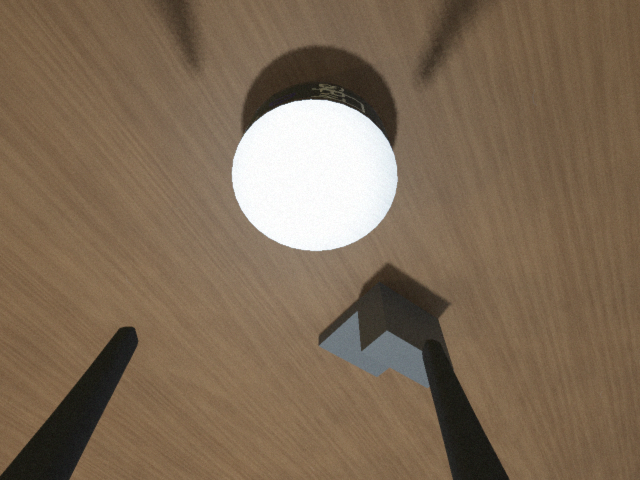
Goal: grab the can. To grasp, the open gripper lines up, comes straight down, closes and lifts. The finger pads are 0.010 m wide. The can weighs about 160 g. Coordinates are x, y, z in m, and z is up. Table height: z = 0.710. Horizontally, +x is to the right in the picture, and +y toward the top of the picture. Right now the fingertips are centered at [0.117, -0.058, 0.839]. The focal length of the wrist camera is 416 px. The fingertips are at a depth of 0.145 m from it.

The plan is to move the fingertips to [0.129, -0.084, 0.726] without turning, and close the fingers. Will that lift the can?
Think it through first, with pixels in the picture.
Open fingertips: [237, 225] and [401, 232]
Their height above the table: 0.016 m
Way in: clear.
The fingers overlap it by 0.019 m from their tips.
They meet a corner or a slope.
That's too steep for friction to hold.
Answer: No

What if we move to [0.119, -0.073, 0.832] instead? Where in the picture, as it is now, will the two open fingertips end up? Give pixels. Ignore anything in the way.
[159, 347] and [420, 358]

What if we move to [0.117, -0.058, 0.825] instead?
[151, 306] and [416, 318]

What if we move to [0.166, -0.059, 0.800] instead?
[287, 267] and [521, 277]

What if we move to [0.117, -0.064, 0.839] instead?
[140, 345] and [421, 357]

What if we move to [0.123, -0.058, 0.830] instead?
[162, 315] and [435, 327]

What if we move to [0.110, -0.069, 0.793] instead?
[166, 275] and [386, 285]

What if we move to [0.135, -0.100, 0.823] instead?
[215, 374] and [444, 384]

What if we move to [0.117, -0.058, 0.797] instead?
[174, 261] and [404, 272]
